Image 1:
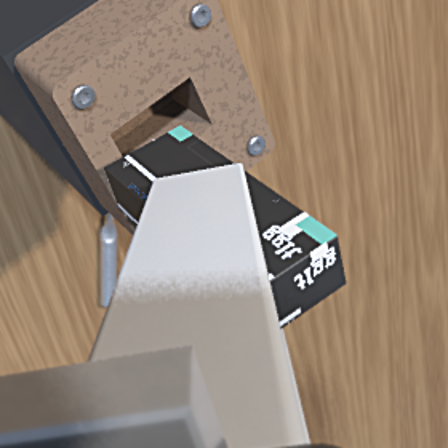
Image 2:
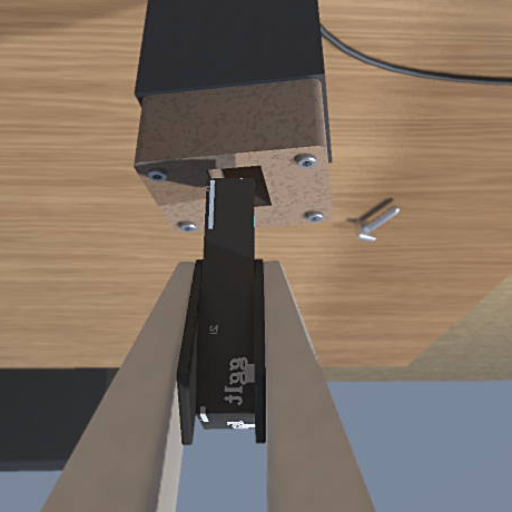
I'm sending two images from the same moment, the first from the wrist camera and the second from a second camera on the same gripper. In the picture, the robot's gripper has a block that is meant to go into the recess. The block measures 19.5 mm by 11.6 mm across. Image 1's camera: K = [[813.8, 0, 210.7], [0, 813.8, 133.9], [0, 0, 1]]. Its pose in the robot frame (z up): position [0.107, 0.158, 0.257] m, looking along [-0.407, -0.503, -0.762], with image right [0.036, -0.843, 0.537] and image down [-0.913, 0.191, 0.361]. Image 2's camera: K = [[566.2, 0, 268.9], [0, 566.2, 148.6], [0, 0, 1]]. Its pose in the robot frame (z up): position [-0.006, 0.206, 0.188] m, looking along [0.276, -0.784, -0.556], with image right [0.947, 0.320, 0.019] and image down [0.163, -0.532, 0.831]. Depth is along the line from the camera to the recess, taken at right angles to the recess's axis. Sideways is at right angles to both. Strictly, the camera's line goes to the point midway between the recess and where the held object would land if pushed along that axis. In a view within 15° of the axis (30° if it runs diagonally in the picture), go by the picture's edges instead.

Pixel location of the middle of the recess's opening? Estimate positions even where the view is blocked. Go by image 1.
(163, 129)

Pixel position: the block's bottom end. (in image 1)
(149, 166)

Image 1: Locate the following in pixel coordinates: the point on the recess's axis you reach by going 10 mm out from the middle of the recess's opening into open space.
(185, 145)

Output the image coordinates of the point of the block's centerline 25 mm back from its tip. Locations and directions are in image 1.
(210, 217)

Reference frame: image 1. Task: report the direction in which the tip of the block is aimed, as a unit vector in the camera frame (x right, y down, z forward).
[-0.53, -0.36, 0.76]

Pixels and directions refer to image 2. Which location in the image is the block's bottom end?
(232, 197)

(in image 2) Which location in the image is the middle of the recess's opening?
(240, 188)

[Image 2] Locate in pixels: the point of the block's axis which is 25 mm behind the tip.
(230, 290)

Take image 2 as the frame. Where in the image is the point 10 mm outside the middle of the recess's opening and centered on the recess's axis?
(240, 221)

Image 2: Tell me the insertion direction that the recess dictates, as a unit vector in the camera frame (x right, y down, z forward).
[-0.02, -0.83, 0.56]

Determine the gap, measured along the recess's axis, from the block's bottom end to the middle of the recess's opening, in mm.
7.4

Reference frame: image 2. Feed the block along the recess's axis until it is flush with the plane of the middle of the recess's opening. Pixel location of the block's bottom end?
(232, 172)

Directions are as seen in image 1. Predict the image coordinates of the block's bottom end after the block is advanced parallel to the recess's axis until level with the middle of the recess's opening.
(133, 154)

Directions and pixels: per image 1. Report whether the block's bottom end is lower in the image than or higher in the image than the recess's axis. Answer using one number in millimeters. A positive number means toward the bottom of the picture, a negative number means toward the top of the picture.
+8.5

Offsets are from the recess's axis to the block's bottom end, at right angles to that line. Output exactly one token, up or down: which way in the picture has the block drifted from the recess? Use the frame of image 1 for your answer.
down

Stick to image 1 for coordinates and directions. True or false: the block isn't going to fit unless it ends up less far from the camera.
False

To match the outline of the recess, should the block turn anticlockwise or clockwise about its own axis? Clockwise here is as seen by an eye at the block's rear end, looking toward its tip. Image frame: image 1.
Anticlockwise

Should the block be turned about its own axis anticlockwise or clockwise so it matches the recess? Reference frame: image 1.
Anticlockwise
